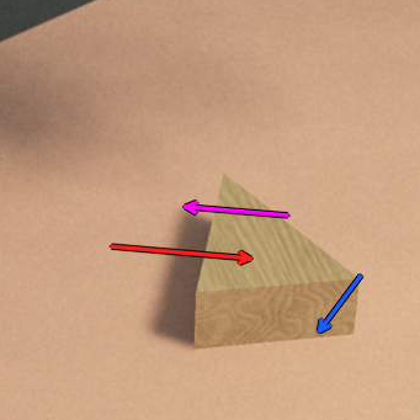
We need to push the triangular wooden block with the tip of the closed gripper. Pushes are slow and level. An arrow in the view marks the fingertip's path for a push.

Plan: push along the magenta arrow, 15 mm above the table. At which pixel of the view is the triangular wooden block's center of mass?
(256, 271)

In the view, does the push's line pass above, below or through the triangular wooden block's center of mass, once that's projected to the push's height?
Above it

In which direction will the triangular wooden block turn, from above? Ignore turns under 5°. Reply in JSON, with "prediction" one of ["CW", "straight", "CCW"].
{"prediction": "CCW"}
